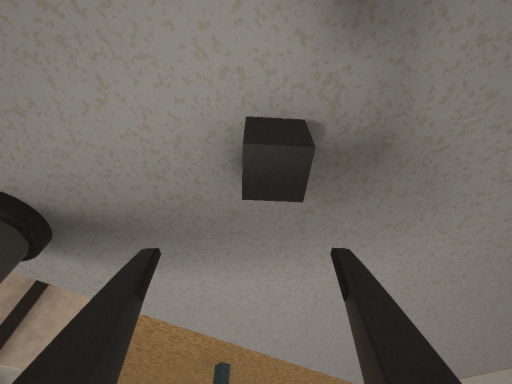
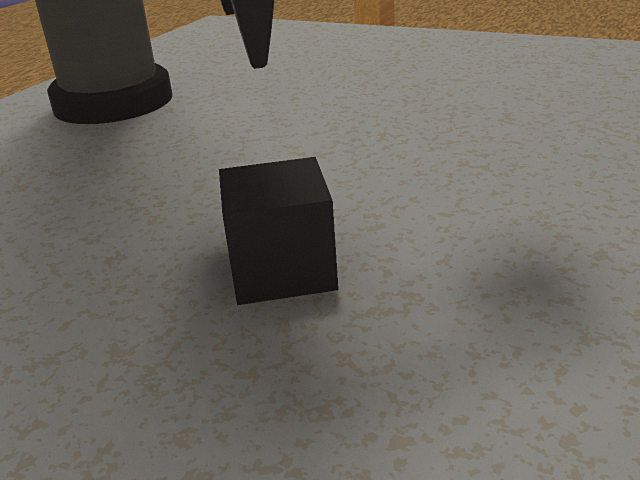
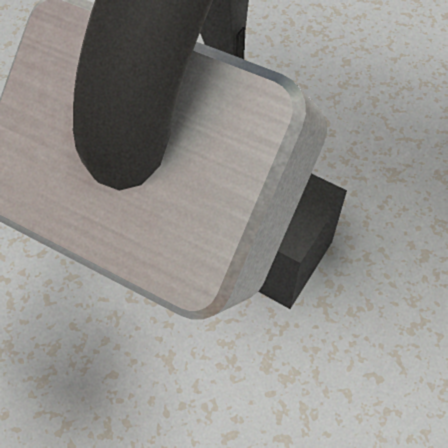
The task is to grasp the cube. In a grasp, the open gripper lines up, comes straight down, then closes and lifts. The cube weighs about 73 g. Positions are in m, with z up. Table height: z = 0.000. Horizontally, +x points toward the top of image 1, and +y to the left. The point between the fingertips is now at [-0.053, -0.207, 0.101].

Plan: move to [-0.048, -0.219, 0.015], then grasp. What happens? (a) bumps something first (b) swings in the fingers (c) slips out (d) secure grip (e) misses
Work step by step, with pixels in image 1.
Open fingertips: [213, 152] and [321, 151]
Their height above the table: 0.015 m
Way in: clear.
The fingers overlap it by 0.029 m from their tips.
Width at the pads: 0.042 m
Once gripped, the pads press on it head-on.
Weight: about 73 g
Center of mass: [274, 158], 0.002 m horizontally from the middle of where it's gripped
The pads can hold that.
Answer: d
